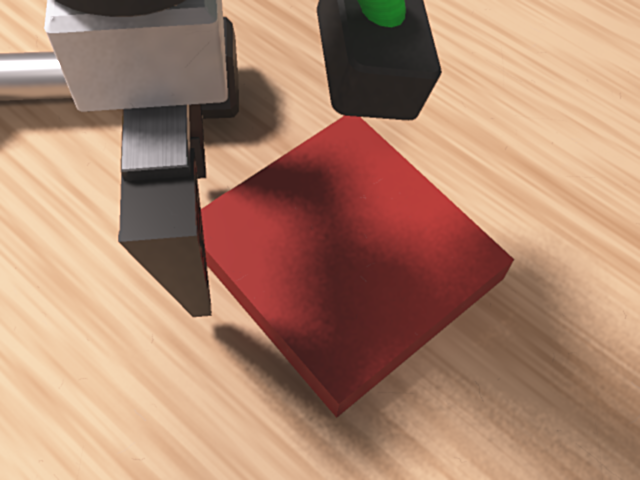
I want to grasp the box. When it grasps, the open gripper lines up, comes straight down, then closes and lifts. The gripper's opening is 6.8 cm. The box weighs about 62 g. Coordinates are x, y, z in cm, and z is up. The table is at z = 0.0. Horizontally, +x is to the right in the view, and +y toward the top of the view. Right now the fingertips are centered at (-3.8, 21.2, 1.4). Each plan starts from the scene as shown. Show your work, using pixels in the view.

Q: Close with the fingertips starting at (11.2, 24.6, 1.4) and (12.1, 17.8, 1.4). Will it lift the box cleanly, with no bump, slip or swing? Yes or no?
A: Open fingertips: (507, 184) and (545, 308)
Their height above the table: 1.4 cm
Way in: clear.
Between the pads: nothing. They close 0.6 cm to the side of it.
Answer: No

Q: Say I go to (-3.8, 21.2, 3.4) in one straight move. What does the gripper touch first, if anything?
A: Path of the gripper's tip: (199, 238) to (194, 216)
Height above the table: 1.4 cm to 3.4 cm
Nothing is in the way.
Answer: Nothing
